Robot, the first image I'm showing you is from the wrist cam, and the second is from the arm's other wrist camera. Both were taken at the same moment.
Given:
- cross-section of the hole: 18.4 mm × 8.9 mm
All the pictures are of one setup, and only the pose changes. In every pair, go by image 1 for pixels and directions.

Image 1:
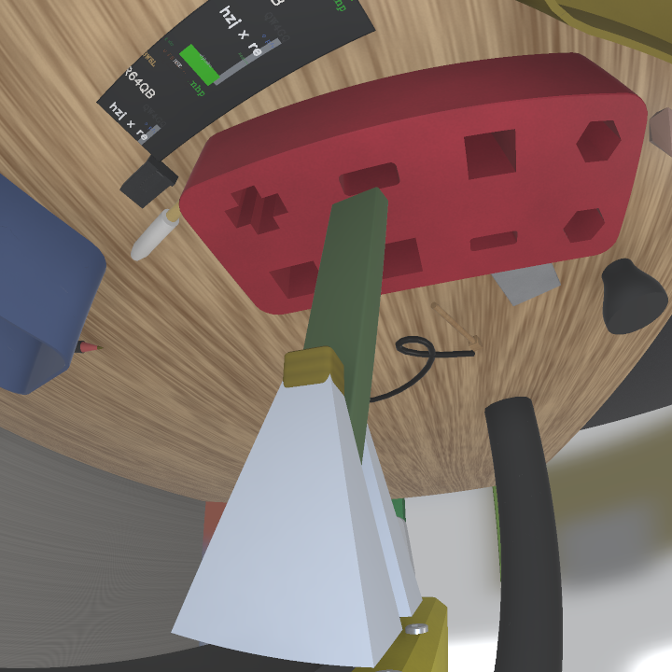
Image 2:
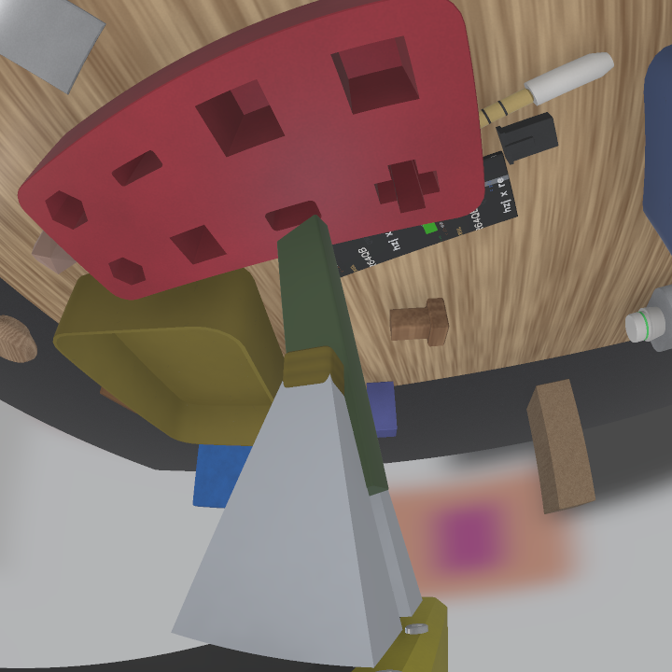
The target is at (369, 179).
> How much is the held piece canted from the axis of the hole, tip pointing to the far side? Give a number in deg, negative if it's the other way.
-5

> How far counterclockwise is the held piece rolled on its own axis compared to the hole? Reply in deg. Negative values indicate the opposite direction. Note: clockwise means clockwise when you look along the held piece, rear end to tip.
17

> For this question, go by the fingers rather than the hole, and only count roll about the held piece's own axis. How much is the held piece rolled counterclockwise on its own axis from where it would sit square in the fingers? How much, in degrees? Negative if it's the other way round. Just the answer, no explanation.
17

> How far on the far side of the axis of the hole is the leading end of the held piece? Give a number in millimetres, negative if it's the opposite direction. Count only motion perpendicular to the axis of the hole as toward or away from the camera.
1

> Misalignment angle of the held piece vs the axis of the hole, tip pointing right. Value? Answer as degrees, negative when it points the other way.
9

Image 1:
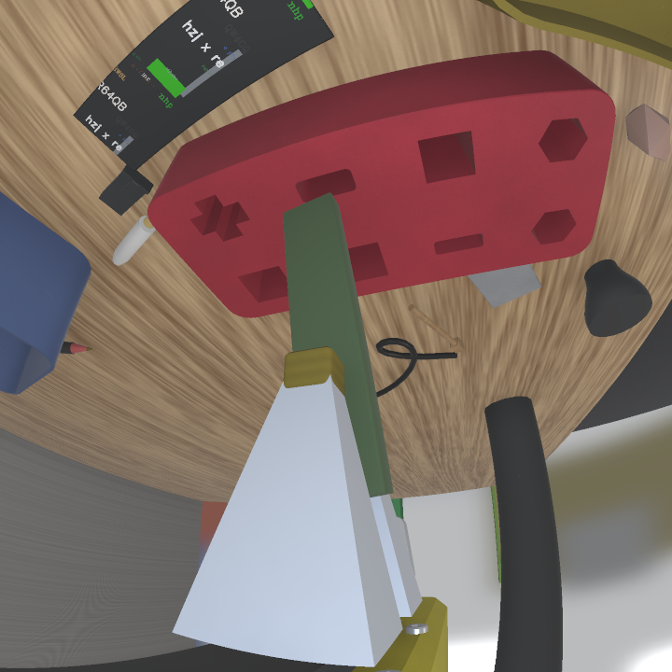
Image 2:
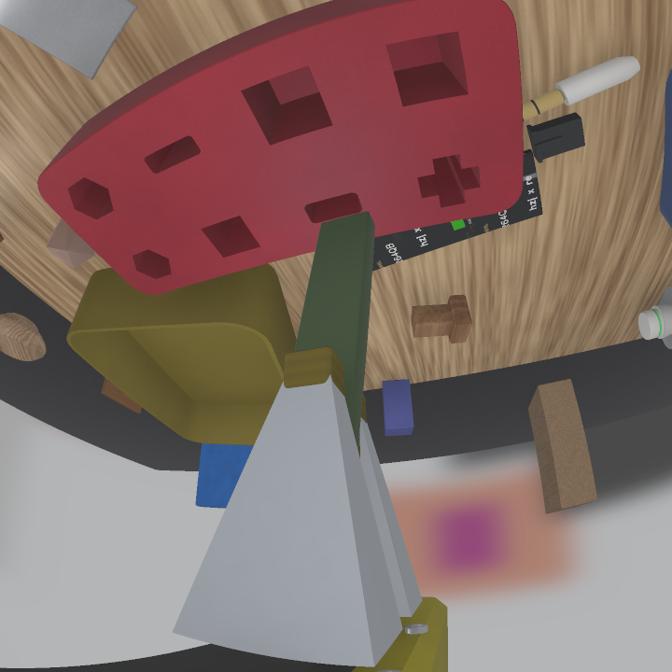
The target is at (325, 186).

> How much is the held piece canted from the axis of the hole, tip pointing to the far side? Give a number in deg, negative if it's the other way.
-2

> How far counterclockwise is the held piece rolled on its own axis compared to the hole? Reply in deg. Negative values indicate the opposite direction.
6

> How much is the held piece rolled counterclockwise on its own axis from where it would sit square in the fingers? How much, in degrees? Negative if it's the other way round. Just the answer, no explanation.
6

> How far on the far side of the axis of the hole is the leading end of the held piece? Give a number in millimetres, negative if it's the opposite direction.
2

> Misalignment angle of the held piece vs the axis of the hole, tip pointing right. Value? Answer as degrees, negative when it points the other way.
-7

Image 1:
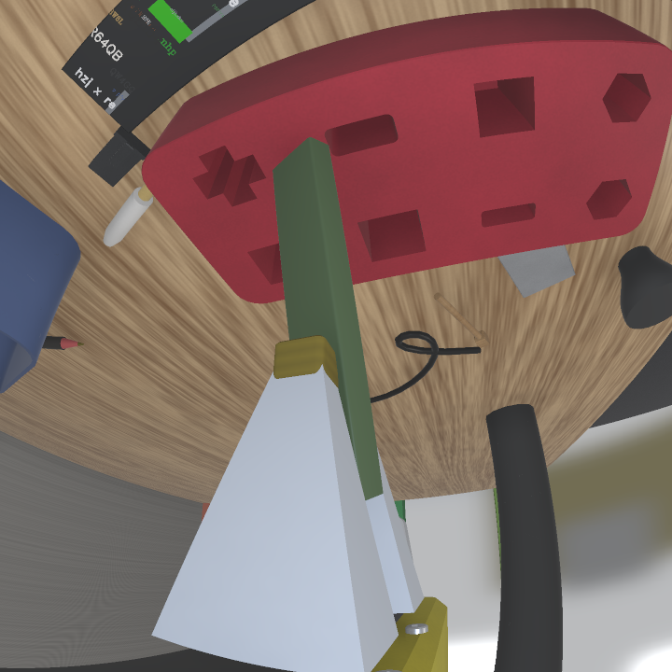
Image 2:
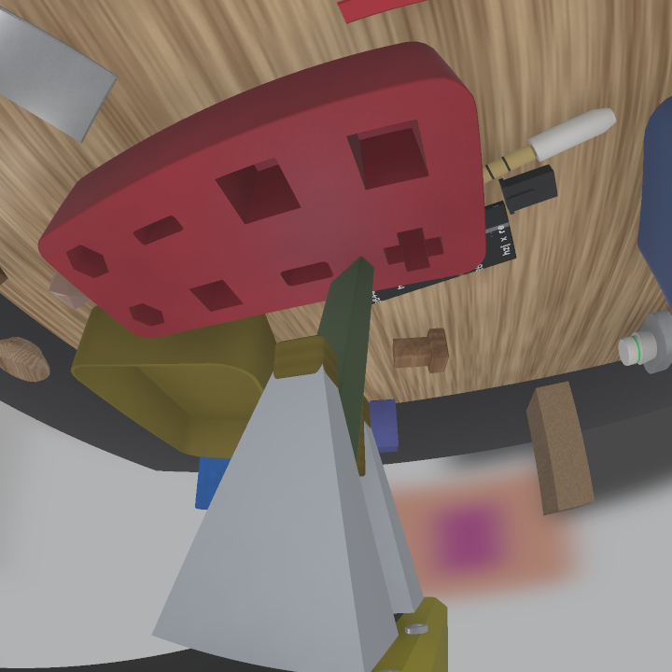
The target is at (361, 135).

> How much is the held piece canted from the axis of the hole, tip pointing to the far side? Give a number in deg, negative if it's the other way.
-21

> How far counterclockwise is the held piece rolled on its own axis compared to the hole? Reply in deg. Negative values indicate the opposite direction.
31

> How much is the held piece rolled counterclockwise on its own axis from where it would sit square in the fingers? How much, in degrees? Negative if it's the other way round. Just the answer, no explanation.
31

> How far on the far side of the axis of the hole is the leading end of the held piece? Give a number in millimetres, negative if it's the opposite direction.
4

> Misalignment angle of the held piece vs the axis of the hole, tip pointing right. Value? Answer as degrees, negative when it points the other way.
-8

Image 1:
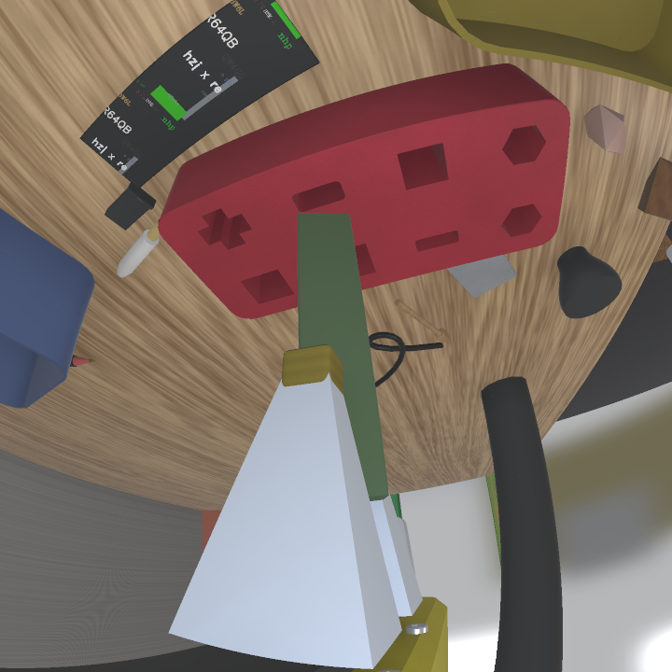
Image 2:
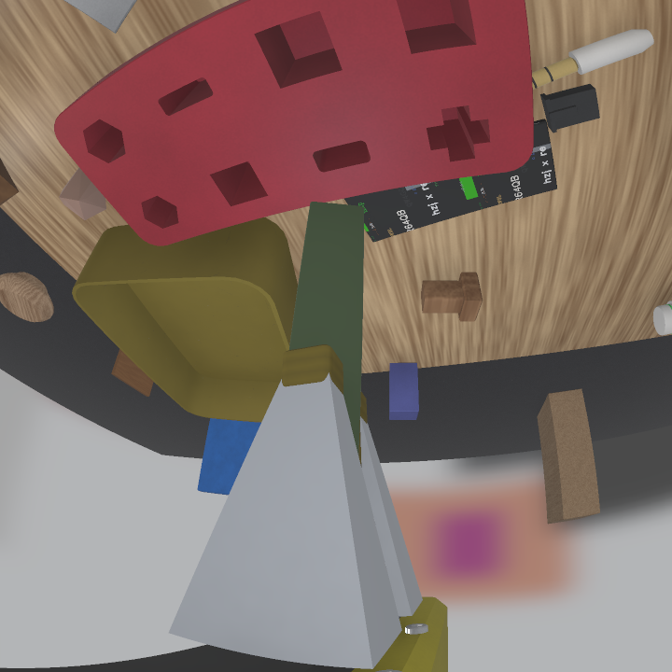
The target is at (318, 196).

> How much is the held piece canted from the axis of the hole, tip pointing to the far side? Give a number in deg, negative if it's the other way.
1

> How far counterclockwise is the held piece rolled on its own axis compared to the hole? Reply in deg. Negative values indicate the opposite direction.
-23

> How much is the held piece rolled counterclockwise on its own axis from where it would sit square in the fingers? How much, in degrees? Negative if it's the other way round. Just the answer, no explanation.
-23

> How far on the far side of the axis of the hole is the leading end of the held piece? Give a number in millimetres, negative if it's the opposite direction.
-6

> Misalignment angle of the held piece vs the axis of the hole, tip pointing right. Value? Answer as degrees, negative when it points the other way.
0

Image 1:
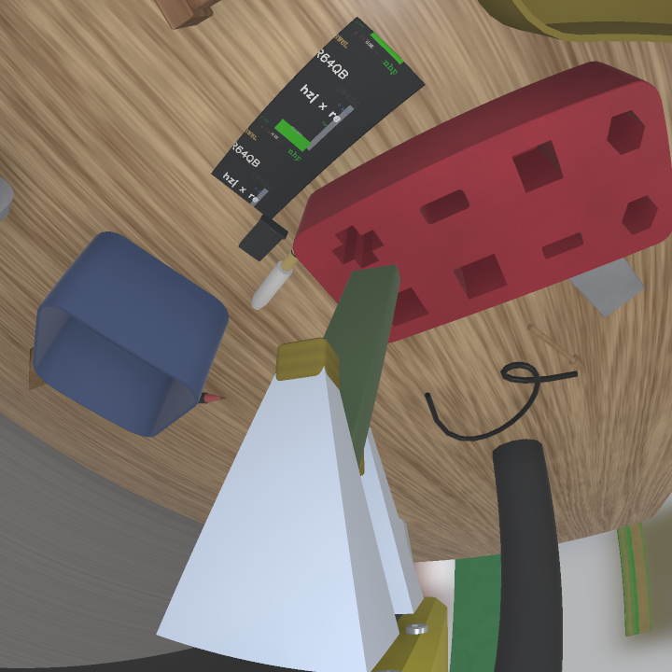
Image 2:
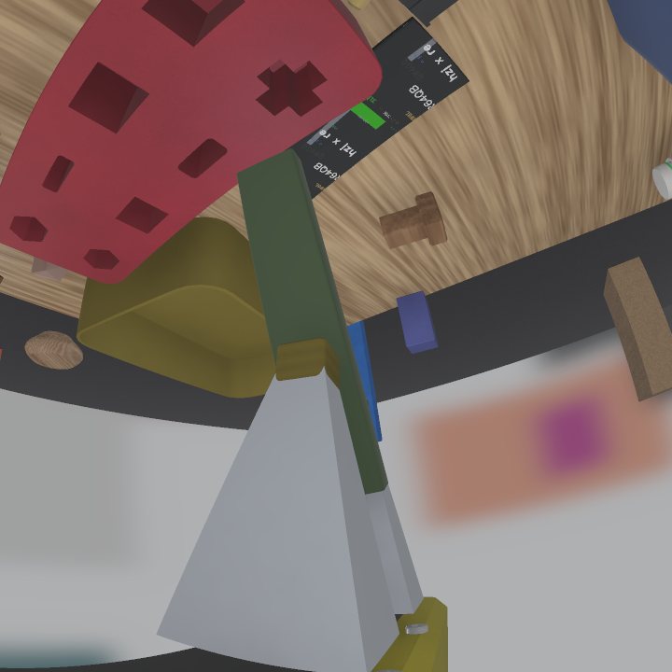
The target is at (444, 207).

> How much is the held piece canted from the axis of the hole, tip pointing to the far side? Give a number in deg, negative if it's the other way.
12

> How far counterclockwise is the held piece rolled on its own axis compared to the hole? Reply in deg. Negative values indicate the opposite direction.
-15

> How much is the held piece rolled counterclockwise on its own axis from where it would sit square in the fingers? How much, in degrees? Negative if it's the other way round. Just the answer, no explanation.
3

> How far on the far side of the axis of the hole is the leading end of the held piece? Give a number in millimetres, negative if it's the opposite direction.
10

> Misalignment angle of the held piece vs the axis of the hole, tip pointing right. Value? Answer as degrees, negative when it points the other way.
5

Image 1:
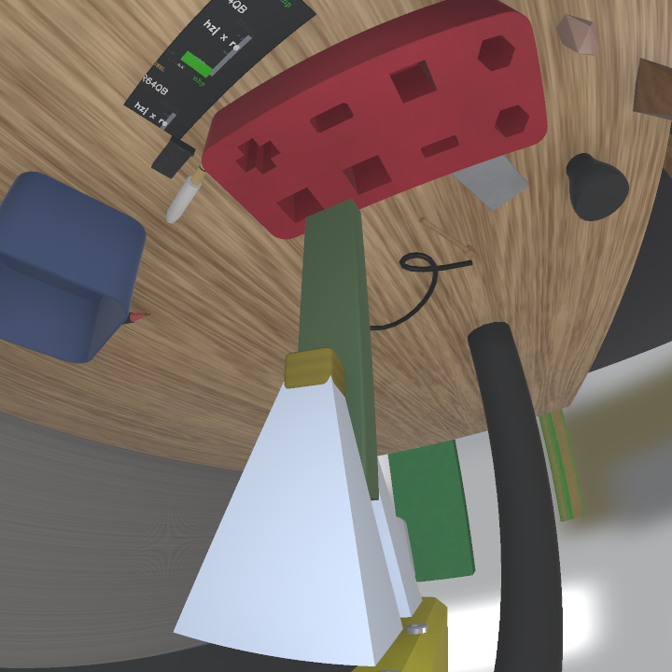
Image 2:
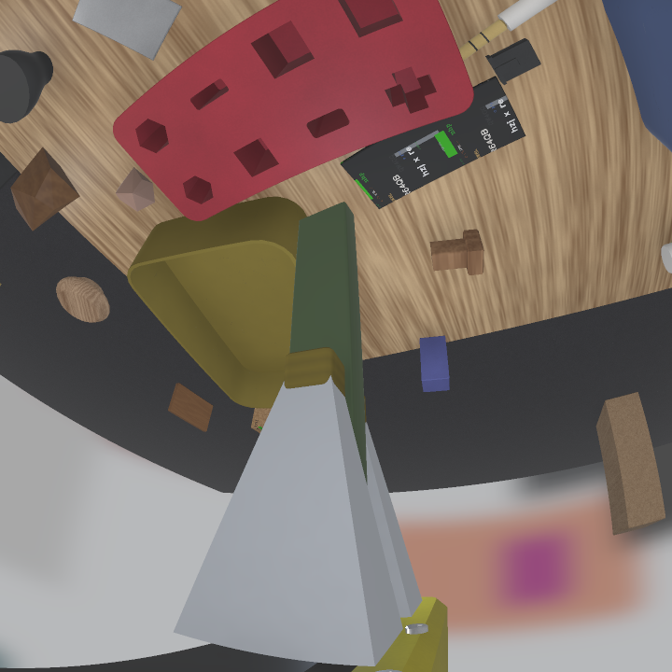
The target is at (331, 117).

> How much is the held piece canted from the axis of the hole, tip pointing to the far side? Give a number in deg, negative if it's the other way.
5

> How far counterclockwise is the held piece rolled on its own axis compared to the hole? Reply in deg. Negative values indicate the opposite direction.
0

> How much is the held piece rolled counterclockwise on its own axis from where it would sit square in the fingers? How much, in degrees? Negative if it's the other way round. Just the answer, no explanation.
10

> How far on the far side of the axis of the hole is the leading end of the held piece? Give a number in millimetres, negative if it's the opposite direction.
-5

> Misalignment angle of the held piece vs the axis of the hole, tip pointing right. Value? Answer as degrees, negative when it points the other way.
5
